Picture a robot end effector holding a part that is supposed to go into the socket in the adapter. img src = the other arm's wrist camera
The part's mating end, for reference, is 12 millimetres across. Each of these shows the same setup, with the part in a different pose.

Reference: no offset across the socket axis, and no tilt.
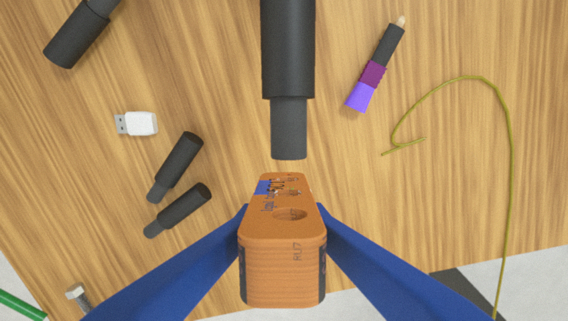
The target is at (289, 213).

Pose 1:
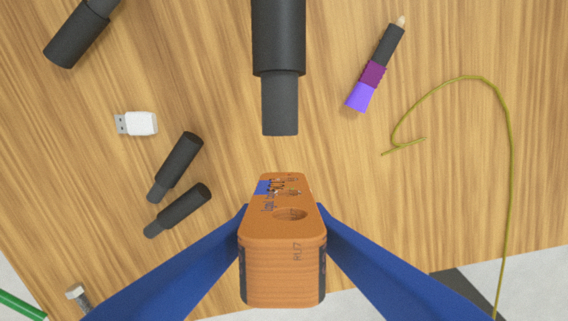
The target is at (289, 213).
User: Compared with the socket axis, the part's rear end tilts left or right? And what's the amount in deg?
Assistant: 0.0 deg
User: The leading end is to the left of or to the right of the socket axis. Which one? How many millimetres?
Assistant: Left, 2.8 mm
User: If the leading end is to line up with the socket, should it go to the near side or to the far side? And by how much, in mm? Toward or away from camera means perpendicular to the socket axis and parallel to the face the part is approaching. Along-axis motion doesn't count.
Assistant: Near side, 0.6 mm
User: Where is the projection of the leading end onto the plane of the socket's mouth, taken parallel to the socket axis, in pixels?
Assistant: (281, 212)

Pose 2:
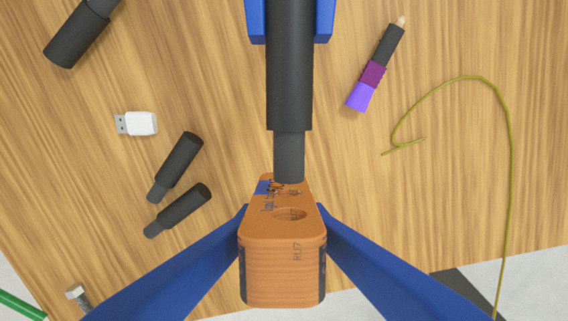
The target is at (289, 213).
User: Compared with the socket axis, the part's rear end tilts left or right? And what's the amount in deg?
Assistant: Right, 0.8 deg
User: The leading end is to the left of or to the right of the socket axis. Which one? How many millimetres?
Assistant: Left, 0.1 mm
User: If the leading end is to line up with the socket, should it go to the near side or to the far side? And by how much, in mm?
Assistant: Near side, 11.7 mm
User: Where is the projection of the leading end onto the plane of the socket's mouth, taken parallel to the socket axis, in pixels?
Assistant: (289, 202)

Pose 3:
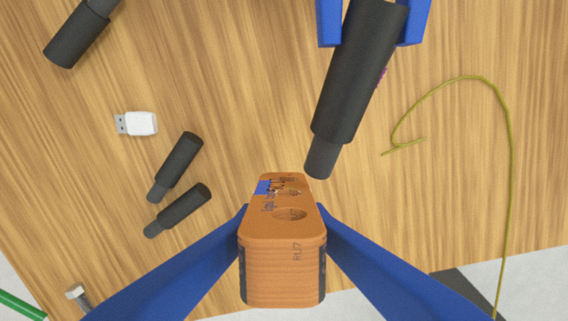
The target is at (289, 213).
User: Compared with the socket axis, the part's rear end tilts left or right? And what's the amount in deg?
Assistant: Right, 15.1 deg
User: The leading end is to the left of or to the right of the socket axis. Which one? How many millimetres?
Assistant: Right, 10.4 mm
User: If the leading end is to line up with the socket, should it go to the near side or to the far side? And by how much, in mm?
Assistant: Near side, 23.8 mm
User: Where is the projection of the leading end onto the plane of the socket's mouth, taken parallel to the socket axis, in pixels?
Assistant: (316, 194)

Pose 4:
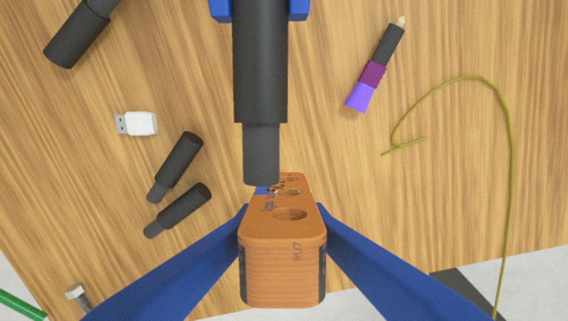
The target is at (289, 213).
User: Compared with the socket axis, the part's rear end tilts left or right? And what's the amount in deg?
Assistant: Right, 1.0 deg
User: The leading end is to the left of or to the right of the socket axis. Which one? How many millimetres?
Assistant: Left, 9.2 mm
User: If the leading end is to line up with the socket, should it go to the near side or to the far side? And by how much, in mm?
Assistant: Far side, 1.7 mm
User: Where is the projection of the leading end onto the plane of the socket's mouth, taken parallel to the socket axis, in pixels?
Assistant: (262, 215)

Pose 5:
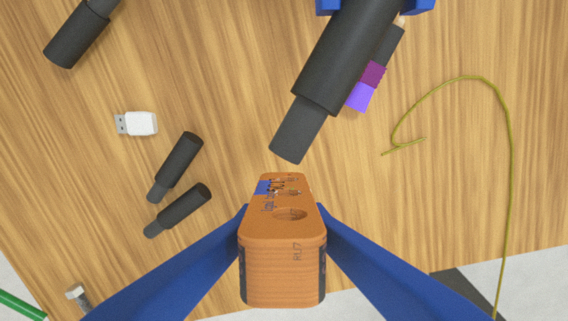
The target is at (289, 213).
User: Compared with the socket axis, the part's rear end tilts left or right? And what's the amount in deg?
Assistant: Right, 30.1 deg
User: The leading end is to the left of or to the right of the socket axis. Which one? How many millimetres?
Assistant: Left, 1.8 mm
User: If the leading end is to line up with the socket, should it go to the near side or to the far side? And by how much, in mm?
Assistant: Far side, 0.1 mm
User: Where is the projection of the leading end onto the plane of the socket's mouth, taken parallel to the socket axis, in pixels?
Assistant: (284, 213)

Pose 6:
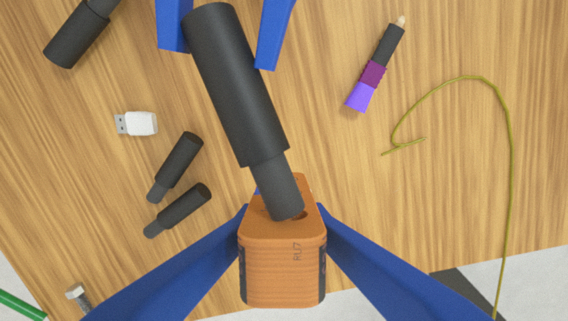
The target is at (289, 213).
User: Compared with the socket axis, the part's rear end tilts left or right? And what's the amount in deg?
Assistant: Left, 21.4 deg
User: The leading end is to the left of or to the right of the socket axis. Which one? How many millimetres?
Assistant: Left, 0.3 mm
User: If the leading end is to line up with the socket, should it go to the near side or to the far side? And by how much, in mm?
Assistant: Far side, 5.1 mm
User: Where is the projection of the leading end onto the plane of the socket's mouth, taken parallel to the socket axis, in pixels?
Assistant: (288, 219)

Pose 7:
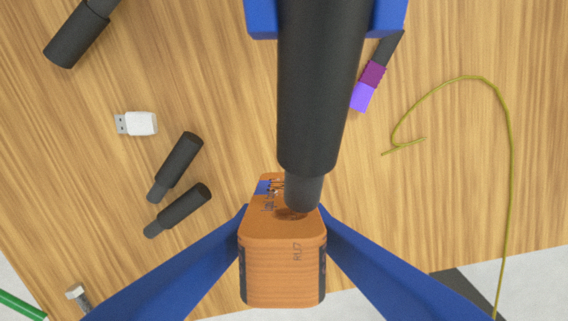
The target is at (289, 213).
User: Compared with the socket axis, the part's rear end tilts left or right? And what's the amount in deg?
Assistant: Right, 3.4 deg
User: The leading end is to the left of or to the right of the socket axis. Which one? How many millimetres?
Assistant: Right, 4.2 mm
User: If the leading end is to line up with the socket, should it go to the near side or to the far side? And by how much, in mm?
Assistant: Far side, 1.9 mm
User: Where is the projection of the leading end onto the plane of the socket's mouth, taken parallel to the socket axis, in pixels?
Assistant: (301, 215)
